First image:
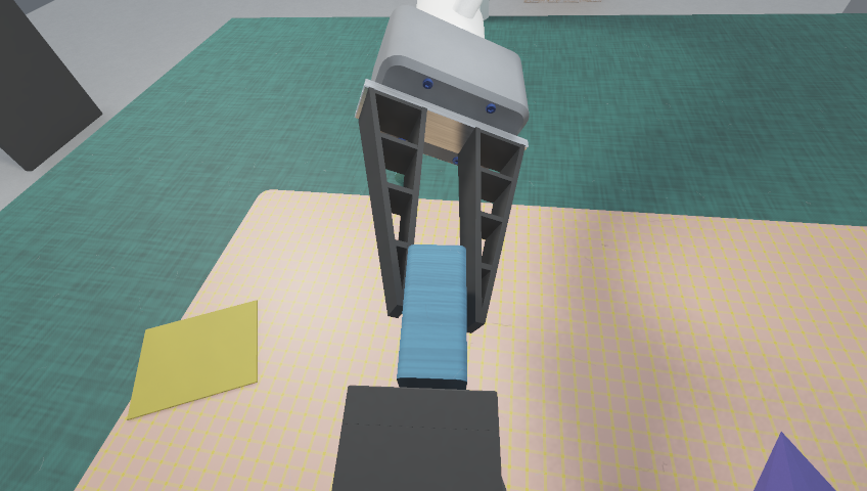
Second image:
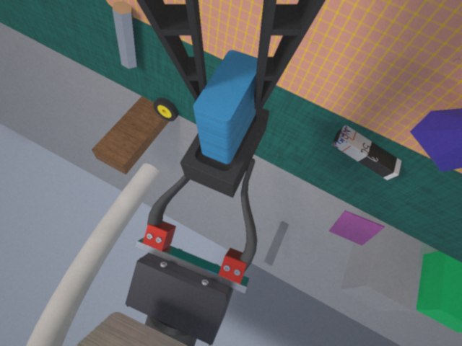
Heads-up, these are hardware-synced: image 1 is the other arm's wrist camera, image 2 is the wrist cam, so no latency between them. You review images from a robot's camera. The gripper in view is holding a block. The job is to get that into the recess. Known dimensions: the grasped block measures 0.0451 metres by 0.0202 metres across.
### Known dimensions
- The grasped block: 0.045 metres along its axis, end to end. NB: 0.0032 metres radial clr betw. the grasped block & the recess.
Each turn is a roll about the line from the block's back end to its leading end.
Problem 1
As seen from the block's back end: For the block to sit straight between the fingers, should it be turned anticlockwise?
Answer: yes
